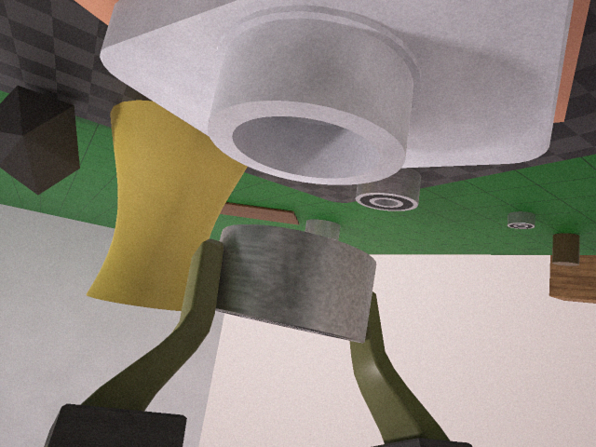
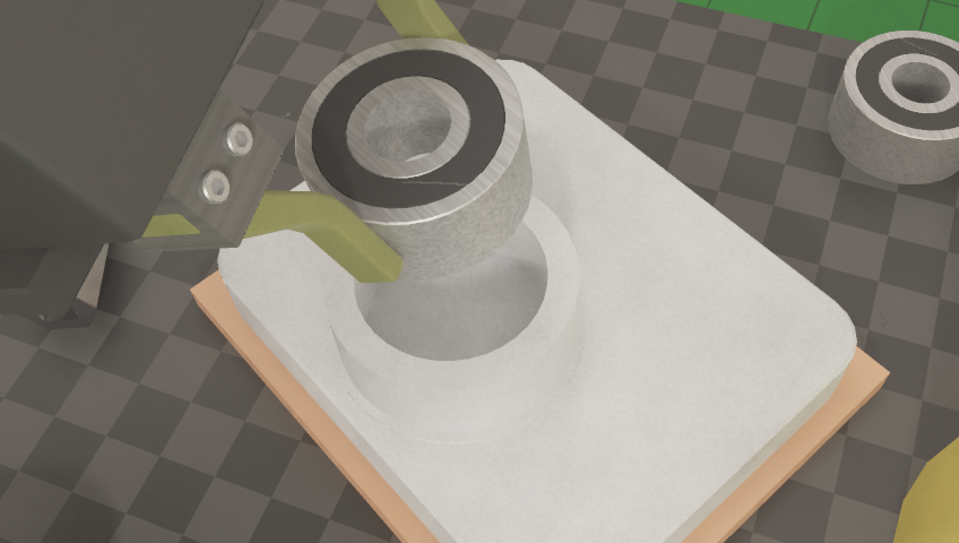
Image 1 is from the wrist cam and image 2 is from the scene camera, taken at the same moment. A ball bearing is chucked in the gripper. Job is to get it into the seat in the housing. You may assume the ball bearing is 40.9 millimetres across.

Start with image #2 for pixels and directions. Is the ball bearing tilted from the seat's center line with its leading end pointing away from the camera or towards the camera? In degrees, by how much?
Away, 3.1 degrees
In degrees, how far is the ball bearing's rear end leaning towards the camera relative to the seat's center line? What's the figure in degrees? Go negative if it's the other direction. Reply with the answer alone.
3.1
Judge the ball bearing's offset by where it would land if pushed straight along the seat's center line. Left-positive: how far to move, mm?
-2.3 mm
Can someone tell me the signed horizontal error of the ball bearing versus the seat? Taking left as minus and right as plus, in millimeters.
-2.3 mm
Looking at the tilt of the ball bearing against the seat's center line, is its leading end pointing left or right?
Right
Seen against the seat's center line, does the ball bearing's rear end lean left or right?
Left
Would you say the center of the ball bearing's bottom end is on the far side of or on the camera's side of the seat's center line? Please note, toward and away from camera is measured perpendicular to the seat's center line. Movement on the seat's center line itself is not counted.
Far side
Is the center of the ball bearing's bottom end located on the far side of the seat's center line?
Yes
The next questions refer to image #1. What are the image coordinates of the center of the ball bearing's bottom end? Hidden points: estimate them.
(298,251)
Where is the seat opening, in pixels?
(305,152)
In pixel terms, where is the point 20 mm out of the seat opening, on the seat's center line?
(293,220)
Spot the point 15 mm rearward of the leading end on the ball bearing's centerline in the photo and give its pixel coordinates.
(285,308)
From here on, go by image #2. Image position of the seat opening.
(450,274)
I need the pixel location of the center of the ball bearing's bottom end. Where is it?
(426,186)
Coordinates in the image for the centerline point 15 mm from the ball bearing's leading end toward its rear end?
(412,139)
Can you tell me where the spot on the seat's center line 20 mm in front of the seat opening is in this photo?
(443,219)
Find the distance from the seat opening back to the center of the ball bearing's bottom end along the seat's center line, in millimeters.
28.2 mm
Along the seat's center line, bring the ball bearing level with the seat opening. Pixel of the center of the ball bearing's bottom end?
(438,266)
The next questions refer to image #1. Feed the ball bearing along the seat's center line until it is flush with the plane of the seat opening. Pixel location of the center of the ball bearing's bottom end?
(314,151)
